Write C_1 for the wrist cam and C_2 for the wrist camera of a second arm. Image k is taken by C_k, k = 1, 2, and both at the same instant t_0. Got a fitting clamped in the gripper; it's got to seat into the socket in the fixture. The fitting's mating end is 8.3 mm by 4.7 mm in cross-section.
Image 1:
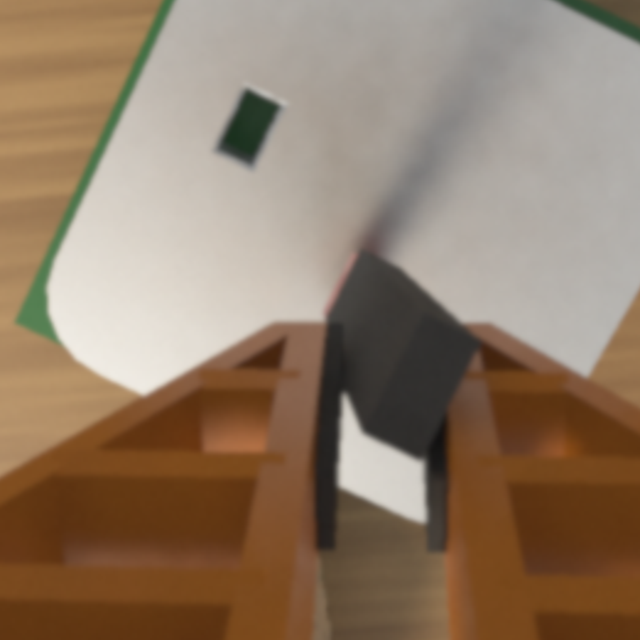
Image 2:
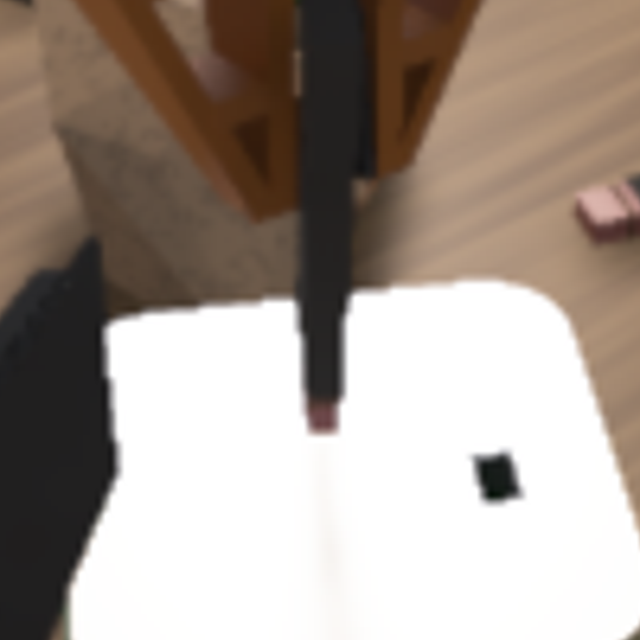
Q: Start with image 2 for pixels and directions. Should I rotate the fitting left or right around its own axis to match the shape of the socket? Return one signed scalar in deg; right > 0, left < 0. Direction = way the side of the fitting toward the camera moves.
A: 0.5
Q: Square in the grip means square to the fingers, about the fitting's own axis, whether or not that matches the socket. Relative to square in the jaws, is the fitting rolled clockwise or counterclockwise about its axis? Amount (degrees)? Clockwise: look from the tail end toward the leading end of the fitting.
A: Clockwise, 26.9 degrees
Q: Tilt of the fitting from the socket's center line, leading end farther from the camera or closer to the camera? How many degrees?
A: Farther, 9.4 degrees
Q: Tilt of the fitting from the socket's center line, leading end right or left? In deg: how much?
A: Left, 3.2 degrees
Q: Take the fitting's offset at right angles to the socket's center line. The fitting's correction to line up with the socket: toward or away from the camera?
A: Toward
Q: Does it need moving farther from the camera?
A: No.
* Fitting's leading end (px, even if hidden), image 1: (354, 290)
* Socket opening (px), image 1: (249, 127)
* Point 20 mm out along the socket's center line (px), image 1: (240, 156)
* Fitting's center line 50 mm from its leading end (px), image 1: (400, 356)
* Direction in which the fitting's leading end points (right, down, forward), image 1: [-0.02, -0.08, 1.00]
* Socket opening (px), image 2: (497, 476)
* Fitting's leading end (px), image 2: (319, 409)
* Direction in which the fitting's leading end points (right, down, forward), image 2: [-0.10, 0.62, 0.78]
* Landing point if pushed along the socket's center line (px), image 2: (320, 428)
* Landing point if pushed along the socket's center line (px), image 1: (353, 284)
